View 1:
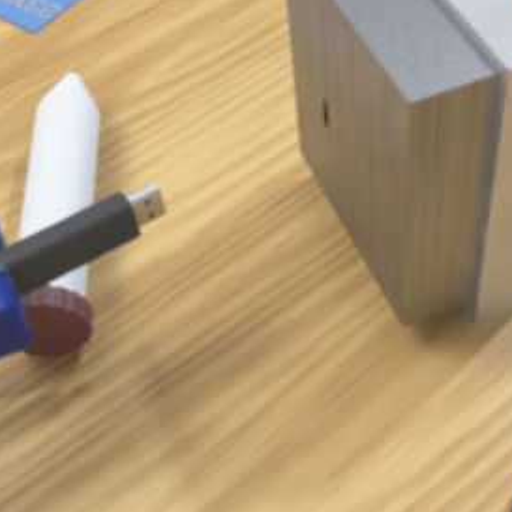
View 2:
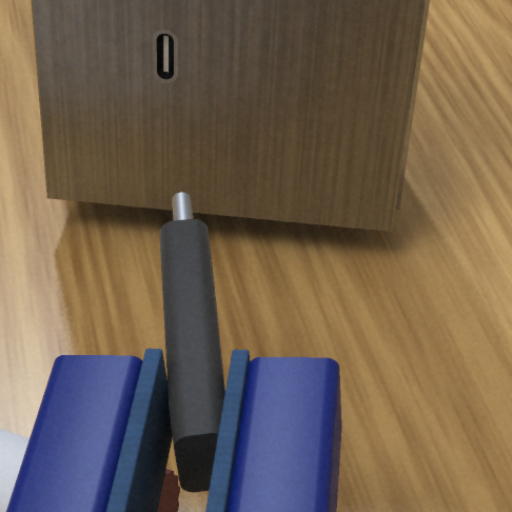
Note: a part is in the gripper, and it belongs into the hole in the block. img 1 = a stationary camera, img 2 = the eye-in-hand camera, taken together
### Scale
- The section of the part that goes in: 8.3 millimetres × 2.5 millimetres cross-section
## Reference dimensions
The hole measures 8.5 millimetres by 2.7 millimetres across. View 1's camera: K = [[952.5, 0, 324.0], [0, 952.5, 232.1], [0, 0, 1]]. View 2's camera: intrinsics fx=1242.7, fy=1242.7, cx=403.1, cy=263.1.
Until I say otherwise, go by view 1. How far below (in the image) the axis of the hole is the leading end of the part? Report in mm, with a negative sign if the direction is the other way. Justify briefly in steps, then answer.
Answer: Tip at (161, 198), hole at (325, 114)
Gap along the axis ≈ 41.5 mm
Pushed straight in, it lands at (341, 137)
Its miss has a component of 27.0 px toward the bottom of the picture
Scale that way ≈ 4.52 px/mm
Offset = 27.0 / 4.52 = 6.0 mm
=> 6.0
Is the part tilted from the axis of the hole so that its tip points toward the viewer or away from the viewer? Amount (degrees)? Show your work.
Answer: If it were straight, the part would be seen about 86° from end-on
It's seen about 78° from end-on
Its tail end leans 86 - 78 = 8° toward the viewer, so its tip points away from the viewer
=> away, 8°
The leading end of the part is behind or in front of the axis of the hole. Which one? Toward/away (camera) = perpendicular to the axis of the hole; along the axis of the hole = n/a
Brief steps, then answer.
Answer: View 1: tip at (161, 198), hole at (325, 114)
View 2: tip at (183, 215), hole at (165, 56)
Let g be the gap along the axis, d the offset away from view 1's camera, and s the offset downward in view 1
s ≈ 6.0 mm
In view 1 it looks 38.3 mm out along the axis: 0.97 g + 0.26 d = 38.3
In view 2 it looks 19.6 mm out along the axis: 0.53 g + 0.74 d + 0.42 s = 19.6
Solving: g = 41.2 mm, d = -6.4 mm
=> in front
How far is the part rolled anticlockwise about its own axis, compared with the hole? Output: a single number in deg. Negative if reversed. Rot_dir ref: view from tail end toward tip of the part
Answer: 6
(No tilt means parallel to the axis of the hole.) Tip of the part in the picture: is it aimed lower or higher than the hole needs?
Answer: higher
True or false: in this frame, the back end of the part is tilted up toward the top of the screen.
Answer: False
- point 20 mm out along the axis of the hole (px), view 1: (242, 141)
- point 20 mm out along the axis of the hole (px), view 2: (144, 125)
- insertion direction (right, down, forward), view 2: [0.01, -0.64, 0.77]
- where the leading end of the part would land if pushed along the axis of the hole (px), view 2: (220, 59)
